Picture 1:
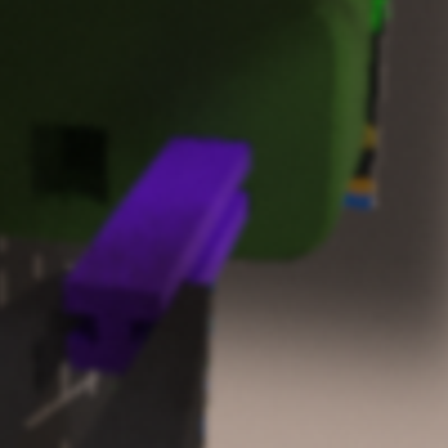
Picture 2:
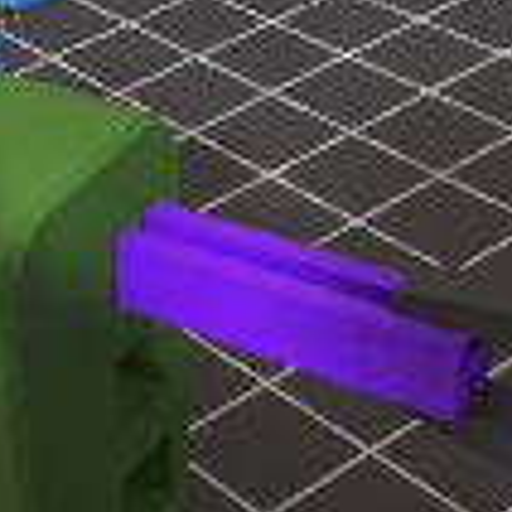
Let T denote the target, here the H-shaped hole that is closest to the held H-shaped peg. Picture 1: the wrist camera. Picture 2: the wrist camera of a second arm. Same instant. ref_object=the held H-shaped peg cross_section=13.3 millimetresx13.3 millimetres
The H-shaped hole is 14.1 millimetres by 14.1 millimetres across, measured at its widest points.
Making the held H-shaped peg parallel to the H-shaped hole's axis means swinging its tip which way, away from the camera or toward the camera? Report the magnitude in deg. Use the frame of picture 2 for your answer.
0°
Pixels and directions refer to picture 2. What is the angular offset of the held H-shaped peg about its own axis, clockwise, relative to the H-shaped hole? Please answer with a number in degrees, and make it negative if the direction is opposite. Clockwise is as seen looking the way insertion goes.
0
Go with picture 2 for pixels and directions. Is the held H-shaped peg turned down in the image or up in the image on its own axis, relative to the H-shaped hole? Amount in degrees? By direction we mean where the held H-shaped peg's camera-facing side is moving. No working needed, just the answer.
0°
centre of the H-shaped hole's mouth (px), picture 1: (209, 176)
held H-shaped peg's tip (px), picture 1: (210, 177)
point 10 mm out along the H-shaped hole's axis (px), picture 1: (196, 197)
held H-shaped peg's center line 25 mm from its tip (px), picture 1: (175, 232)
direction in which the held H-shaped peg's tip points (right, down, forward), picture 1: [0.05, -0.41, 0.91]
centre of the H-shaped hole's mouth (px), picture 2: (135, 252)
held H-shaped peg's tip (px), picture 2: (135, 252)
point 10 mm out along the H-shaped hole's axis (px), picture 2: (187, 269)
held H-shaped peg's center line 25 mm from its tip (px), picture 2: (270, 295)
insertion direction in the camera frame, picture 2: [-0.79, -0.23, 0.57]
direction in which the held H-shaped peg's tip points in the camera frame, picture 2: [-0.79, -0.23, 0.57]
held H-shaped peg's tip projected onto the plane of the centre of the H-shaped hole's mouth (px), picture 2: (135, 251)
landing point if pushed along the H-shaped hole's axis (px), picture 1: (210, 176)
